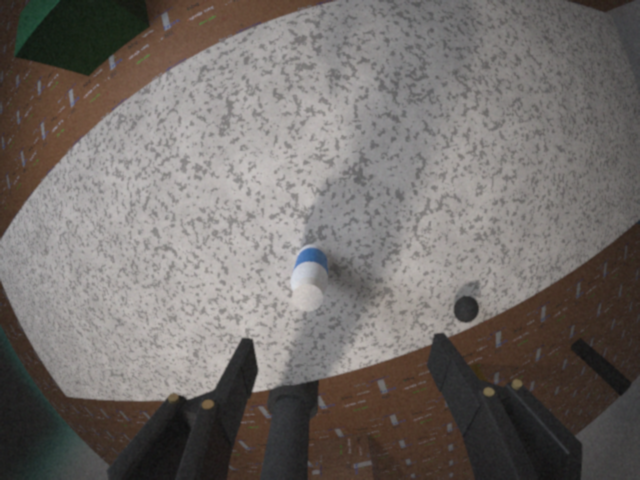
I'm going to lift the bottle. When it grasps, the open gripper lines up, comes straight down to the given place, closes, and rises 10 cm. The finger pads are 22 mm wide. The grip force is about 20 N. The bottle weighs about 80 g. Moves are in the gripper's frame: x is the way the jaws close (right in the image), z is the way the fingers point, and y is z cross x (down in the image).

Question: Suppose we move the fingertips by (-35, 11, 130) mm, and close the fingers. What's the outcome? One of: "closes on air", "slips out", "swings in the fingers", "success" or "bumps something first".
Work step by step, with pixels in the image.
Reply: Open fingertips: (252, 278) and (346, 278)
Their height above the table: 87 mm
Way in: clear.
The fingers overlap it by 24 mm from their tips.
Width at the pads: 33 mm
Once gripped, the pads press on it about 15° from head-on.
Weight: about 80 g
Center of mass: (310, 273), 7 mm horizontally from the middle of where it's gripped
The pads can hold that.
Answer: success

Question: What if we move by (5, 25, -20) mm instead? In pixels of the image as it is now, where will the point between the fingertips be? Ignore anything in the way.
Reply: (355, 415)

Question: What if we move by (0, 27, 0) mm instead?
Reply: (343, 391)

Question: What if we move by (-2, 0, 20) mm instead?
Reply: (340, 335)

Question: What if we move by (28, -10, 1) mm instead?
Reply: (400, 337)
